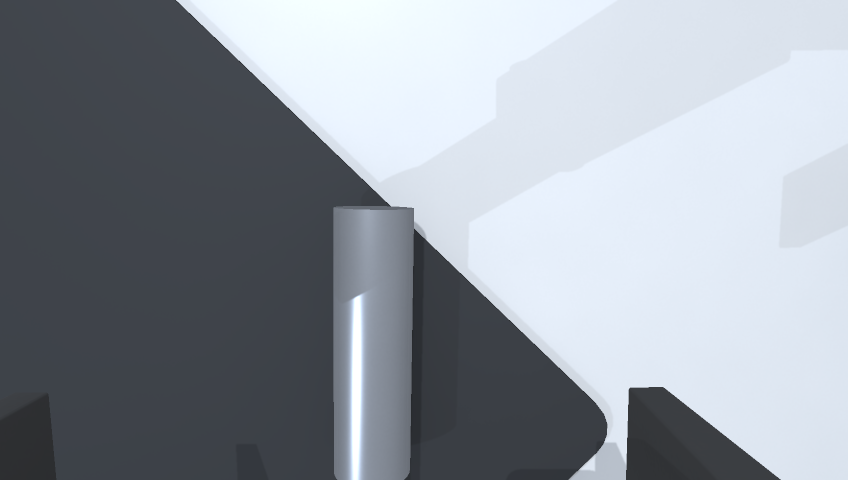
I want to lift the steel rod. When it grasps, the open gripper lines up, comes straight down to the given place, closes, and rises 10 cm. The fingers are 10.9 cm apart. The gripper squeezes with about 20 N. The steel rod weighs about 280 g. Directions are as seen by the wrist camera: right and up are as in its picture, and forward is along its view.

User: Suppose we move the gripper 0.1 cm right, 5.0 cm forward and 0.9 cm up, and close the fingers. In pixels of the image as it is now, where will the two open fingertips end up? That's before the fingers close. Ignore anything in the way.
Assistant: [179, 346] and [560, 342]

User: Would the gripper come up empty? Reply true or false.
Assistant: true
